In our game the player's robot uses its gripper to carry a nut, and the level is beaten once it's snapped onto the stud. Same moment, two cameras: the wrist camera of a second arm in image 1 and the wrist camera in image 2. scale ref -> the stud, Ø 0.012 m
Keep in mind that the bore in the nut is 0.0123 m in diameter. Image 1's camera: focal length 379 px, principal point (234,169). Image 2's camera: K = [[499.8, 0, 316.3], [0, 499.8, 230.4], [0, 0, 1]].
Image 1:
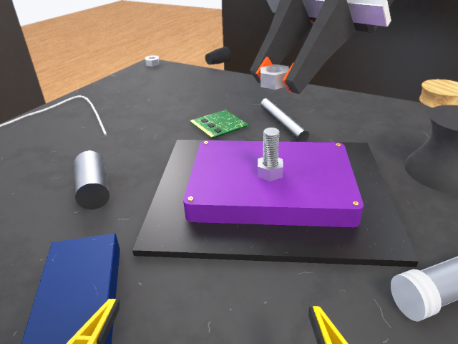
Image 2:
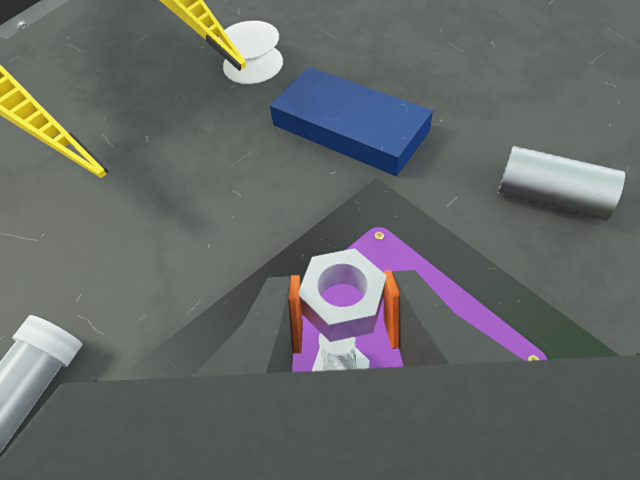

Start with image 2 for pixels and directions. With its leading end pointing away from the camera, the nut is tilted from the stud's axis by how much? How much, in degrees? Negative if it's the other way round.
-1
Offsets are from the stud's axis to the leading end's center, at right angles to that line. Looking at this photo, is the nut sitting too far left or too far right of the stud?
It's sitting too far right.
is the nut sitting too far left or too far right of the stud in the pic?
too far right
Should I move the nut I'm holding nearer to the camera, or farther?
I should move it farther.
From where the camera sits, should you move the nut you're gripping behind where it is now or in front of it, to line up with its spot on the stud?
Behind
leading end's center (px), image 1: (274,83)
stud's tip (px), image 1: (271,131)
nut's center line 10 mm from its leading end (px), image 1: (274,69)
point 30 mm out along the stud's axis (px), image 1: (272,92)
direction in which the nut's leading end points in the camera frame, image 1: [0.07, 0.83, 0.55]
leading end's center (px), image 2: (342,304)
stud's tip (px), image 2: (336,337)
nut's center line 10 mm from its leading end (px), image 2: (342,285)
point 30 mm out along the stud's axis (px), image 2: (332,294)
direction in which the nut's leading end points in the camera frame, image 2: [0.05, 0.59, 0.80]
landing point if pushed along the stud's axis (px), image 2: (346,353)
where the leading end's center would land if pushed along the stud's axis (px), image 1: (273,127)
